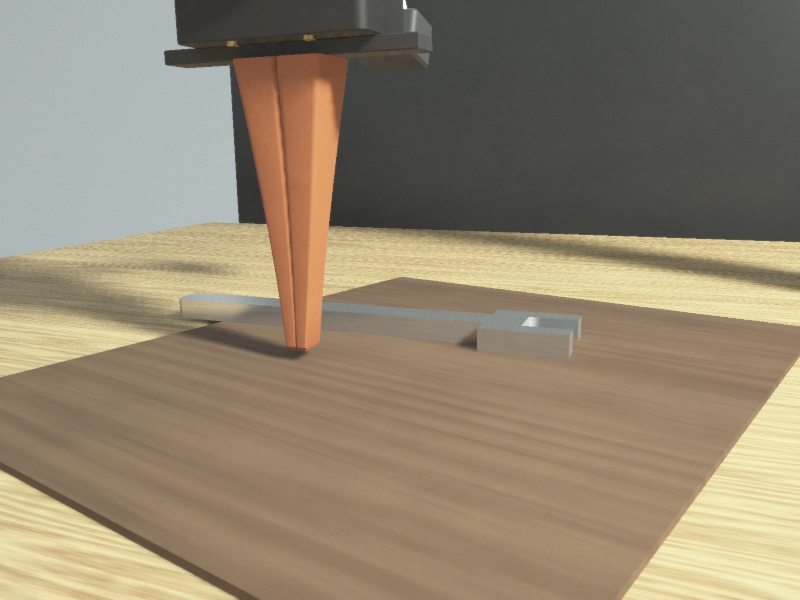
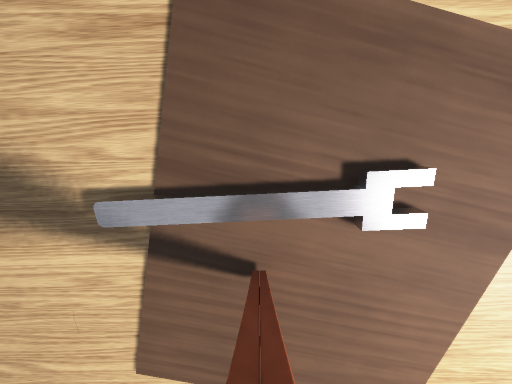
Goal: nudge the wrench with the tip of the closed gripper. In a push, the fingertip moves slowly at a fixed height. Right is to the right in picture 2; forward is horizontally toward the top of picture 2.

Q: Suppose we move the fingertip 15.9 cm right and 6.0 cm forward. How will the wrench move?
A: It slides along with almost no turn.

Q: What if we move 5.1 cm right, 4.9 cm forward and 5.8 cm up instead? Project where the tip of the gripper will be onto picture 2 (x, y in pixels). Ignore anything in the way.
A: (396, 270)

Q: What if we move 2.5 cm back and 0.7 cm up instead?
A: (259, 312)

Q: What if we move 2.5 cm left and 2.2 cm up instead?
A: (219, 300)
